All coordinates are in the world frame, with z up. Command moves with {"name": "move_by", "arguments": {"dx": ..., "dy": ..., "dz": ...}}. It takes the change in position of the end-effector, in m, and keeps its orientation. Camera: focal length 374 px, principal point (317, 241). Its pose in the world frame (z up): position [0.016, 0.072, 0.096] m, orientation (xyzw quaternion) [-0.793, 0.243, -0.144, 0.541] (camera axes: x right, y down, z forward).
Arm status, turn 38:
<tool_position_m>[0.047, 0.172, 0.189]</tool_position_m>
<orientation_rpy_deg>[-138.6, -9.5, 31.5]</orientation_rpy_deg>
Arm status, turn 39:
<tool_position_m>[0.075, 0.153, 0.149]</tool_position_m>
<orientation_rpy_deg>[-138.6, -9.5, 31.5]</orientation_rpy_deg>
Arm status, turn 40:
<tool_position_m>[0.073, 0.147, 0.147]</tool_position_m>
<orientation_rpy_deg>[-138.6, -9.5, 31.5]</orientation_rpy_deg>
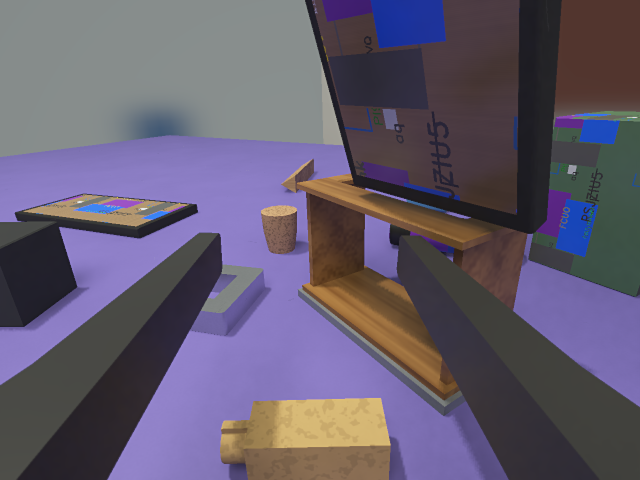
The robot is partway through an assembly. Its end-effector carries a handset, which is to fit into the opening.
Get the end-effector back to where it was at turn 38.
{"name": "move_by", "arguments": {"dx": -0.026, "dy": 0.025, "dz": 0.042}}
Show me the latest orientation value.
[-138.6, -9.5, 31.5]
